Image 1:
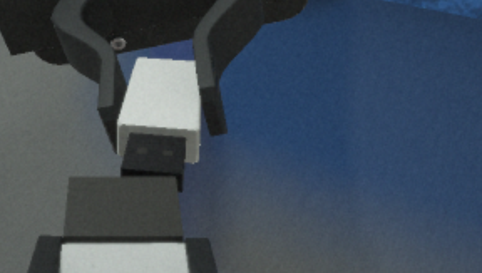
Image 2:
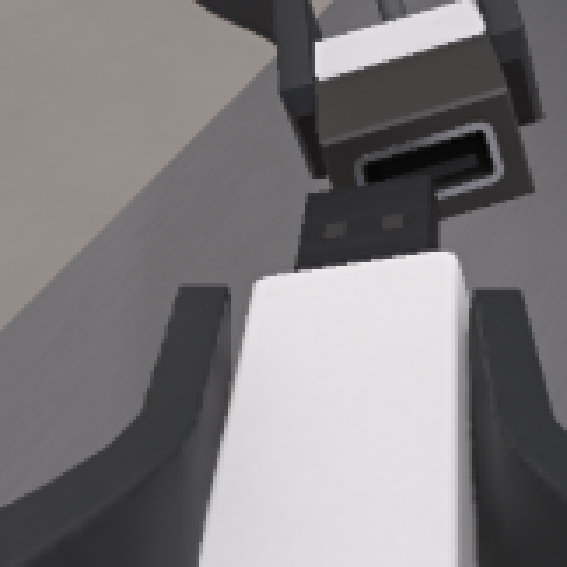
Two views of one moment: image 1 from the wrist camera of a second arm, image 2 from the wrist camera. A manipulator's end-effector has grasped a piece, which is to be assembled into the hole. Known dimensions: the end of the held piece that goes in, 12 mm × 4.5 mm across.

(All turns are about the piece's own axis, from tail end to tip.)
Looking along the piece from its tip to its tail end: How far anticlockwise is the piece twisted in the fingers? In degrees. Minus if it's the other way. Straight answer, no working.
-14
